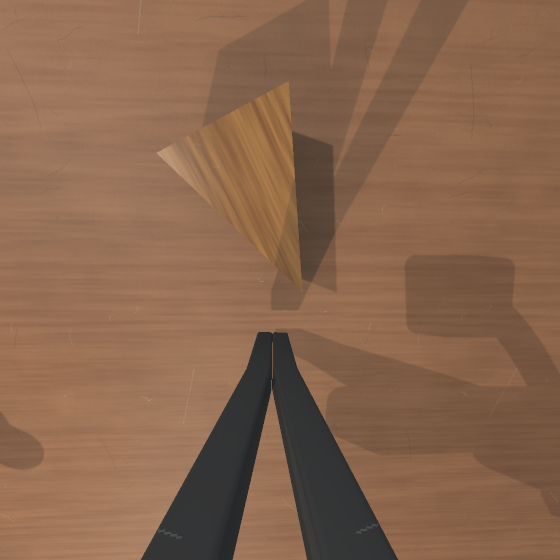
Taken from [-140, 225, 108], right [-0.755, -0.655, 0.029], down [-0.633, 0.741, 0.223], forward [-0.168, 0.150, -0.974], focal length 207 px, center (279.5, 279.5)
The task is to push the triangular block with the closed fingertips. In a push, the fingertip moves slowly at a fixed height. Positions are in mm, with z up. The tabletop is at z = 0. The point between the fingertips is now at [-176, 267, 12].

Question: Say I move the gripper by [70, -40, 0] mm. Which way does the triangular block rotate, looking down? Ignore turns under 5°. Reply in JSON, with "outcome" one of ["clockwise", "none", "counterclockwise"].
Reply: {"outcome": "clockwise"}

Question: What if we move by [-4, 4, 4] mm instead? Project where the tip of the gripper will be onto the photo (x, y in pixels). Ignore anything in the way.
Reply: [273, 356]

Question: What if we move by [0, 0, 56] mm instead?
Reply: [271, 458]

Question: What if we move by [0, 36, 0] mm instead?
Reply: [228, 389]
